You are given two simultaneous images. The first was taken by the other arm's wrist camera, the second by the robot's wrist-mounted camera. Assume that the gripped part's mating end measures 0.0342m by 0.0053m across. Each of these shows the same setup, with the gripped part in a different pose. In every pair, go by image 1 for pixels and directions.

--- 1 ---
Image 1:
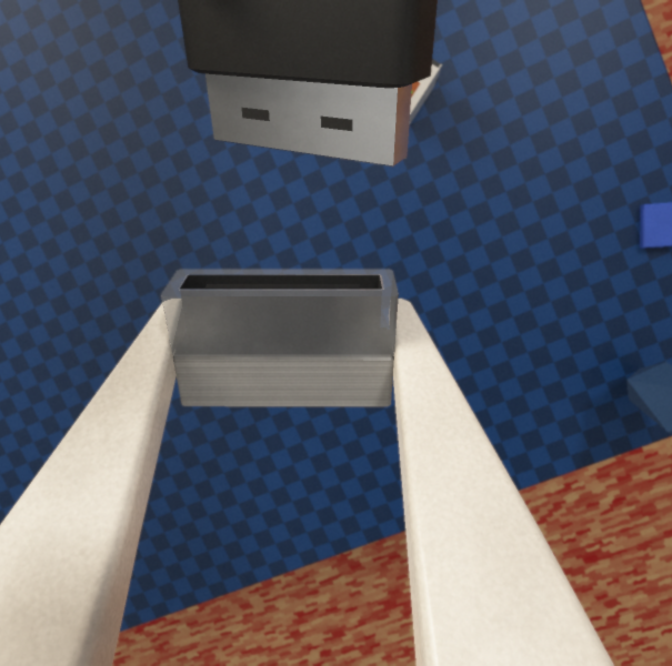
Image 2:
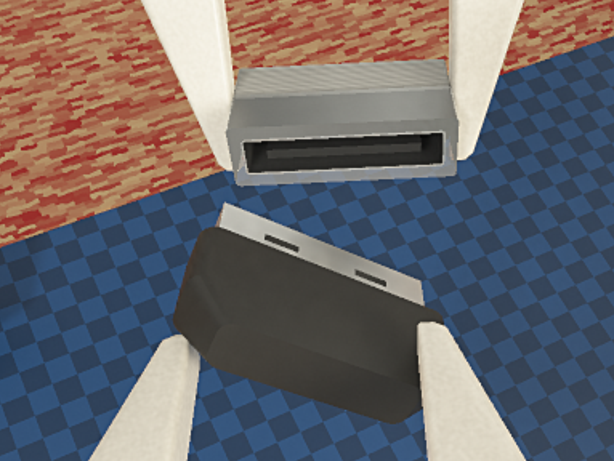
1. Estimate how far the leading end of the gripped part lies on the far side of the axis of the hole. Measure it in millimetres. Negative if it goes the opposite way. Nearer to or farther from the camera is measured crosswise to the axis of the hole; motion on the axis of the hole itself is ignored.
+5
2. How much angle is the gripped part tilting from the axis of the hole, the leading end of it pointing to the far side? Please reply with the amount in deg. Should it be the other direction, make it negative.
+4.3
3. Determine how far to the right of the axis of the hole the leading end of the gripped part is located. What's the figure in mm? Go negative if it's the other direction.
+5
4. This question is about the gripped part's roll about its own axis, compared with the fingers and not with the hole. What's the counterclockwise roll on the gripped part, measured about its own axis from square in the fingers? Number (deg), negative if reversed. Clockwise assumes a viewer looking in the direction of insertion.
-28.9
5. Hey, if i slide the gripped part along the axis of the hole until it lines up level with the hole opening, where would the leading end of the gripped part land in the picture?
(308, 269)
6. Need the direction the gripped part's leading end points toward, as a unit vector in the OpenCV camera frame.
[0.01, 0.83, 0.56]
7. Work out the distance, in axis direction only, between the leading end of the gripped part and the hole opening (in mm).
22 mm

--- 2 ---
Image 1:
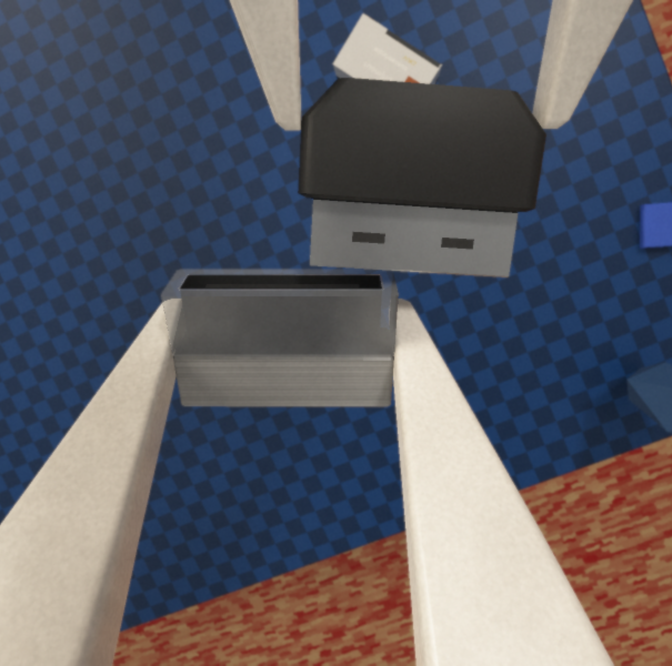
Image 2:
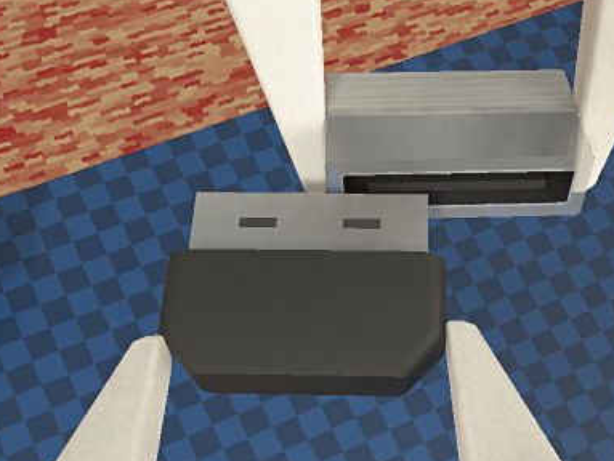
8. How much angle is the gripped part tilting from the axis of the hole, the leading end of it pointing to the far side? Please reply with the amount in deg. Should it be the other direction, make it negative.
-16.5
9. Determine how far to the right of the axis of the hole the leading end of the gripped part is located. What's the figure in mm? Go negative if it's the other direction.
+22
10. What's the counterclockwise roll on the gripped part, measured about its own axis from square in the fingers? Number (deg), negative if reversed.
+0.6
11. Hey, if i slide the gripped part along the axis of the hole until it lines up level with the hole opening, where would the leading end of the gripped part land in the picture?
(406, 282)
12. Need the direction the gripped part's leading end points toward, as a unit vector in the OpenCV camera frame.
[-0.06, 0.97, 0.23]
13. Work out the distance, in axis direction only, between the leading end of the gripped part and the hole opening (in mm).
2 mm

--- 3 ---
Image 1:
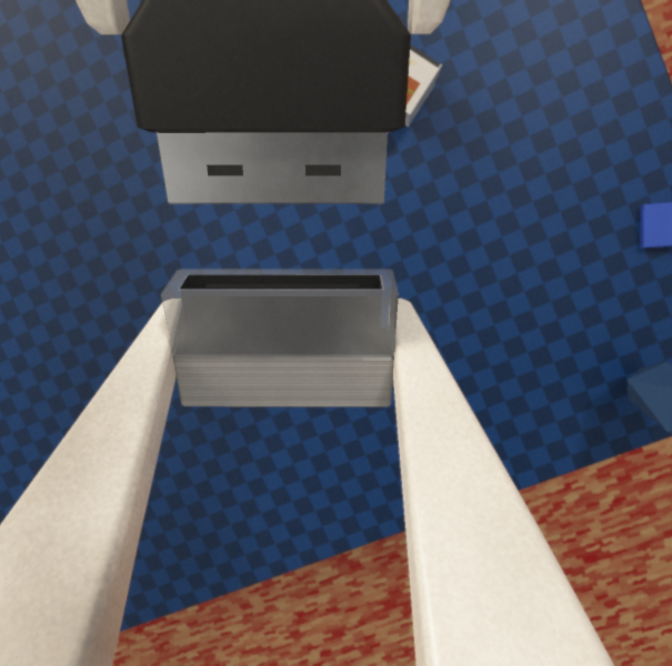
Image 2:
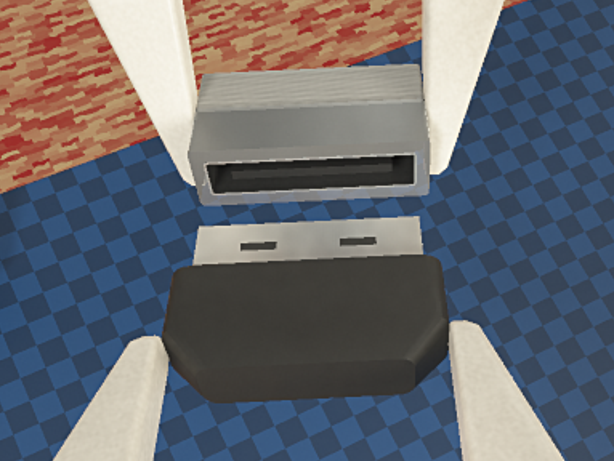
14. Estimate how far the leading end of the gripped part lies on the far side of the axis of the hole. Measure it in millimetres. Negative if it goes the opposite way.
0
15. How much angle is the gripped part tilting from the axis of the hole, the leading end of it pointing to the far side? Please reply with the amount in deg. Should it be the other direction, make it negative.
0.0
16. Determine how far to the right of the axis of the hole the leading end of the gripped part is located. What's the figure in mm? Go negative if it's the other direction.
0
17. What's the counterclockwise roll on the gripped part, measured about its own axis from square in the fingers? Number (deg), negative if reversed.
0.0
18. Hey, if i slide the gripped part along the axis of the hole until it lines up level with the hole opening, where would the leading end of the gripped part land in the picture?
(282, 282)
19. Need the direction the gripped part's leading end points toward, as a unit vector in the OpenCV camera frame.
[0.00, 0.87, 0.49]
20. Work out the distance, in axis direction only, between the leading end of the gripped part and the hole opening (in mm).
15 mm
